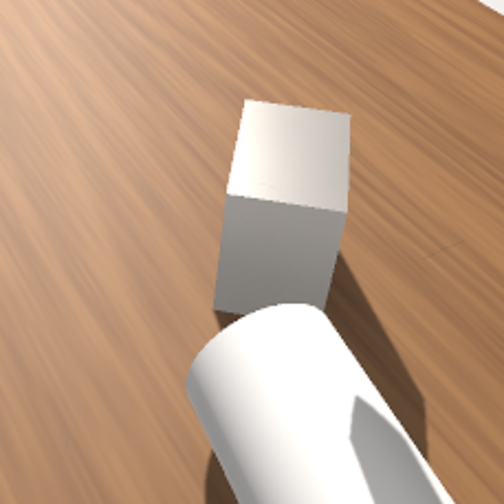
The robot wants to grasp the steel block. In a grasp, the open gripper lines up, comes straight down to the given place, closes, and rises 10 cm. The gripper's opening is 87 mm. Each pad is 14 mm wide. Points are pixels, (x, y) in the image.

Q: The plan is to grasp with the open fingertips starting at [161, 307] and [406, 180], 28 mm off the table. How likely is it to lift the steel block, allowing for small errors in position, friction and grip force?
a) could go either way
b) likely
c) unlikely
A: c
